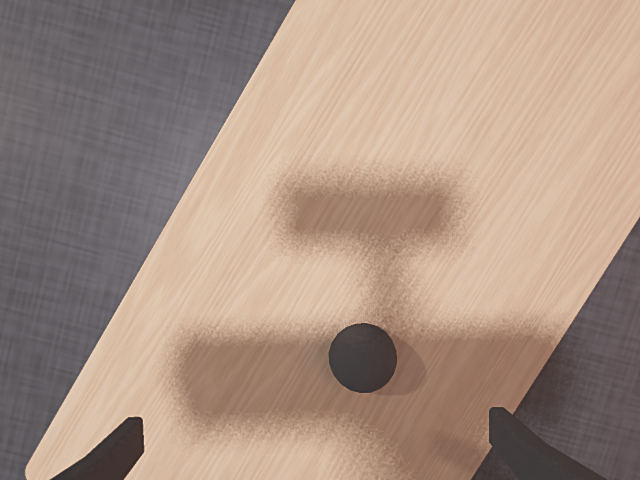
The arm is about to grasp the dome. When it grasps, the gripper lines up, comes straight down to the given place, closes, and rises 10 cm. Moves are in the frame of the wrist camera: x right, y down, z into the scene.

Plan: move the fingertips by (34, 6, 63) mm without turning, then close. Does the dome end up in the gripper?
No
